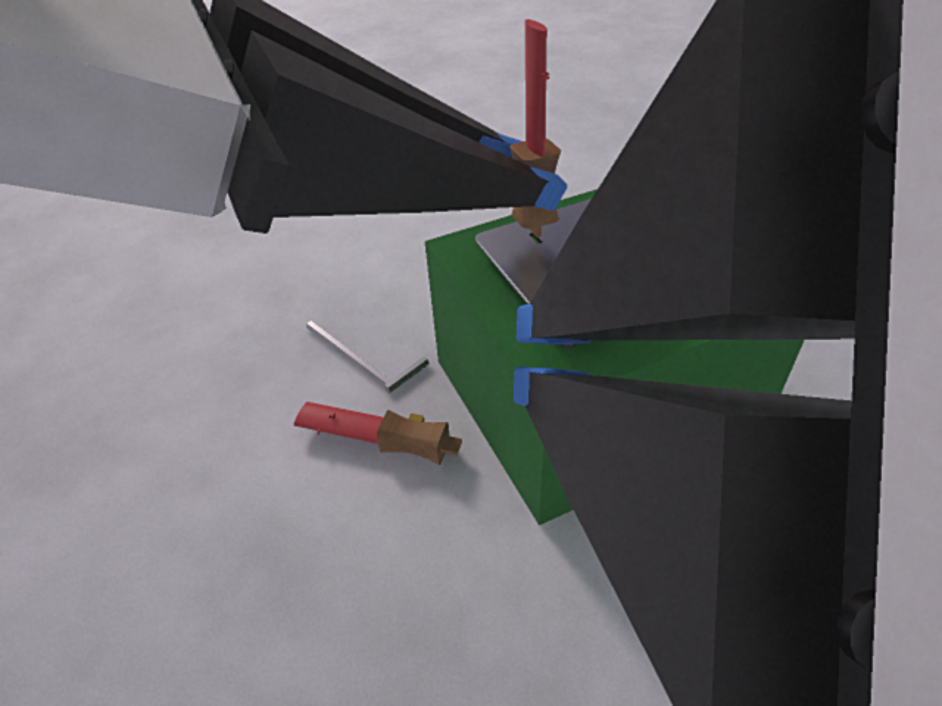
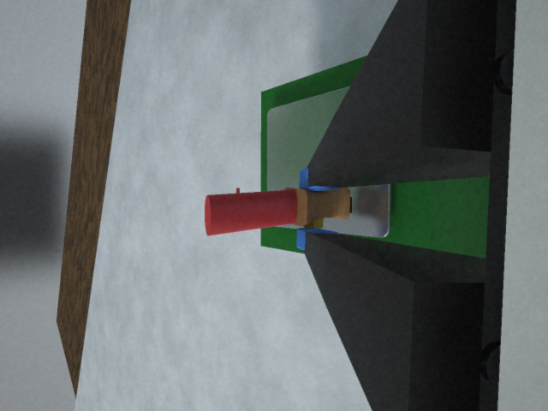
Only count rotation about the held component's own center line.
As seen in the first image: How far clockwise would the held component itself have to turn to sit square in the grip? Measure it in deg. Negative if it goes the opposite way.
-5.1

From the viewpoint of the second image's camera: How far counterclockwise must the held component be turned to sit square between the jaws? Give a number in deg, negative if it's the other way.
+5.1

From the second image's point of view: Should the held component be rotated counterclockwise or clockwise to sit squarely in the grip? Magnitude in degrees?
counterclockwise, 5.1 deg

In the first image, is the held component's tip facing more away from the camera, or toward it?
away

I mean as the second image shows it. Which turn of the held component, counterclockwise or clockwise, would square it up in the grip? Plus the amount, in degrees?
counterclockwise, 5.1 deg
